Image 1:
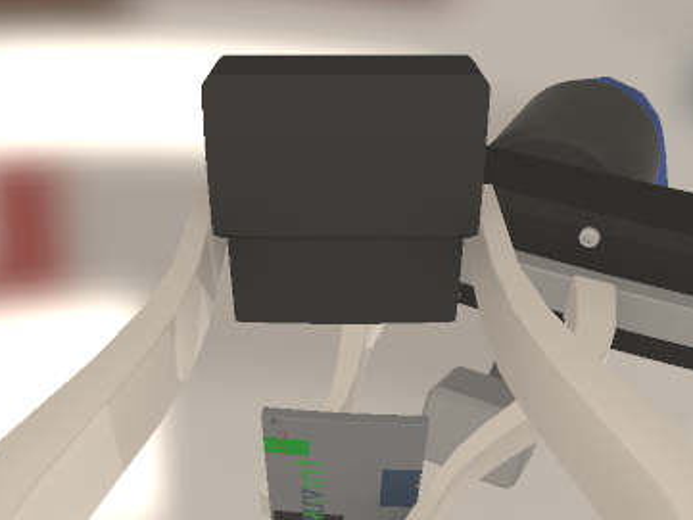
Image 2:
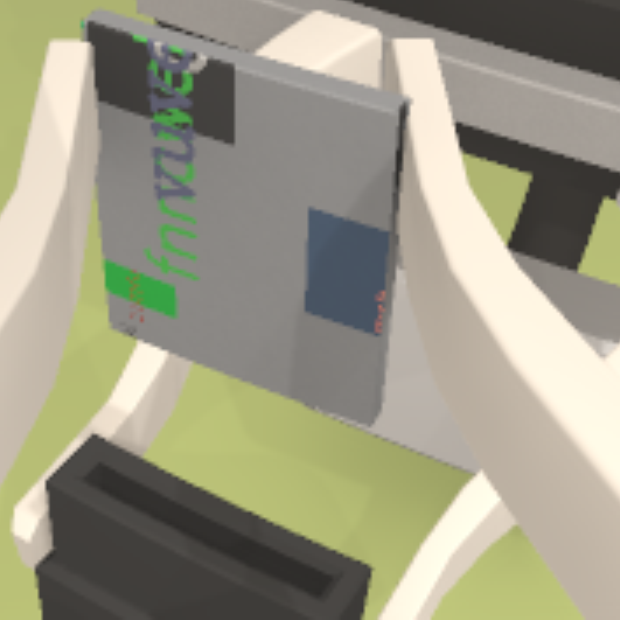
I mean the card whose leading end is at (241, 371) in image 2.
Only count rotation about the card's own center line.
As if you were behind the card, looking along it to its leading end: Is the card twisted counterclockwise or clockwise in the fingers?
clockwise
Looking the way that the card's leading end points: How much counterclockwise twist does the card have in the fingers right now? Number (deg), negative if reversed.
-28.0
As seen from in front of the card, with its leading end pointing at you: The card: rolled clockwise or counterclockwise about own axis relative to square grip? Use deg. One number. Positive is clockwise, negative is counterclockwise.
-28.0
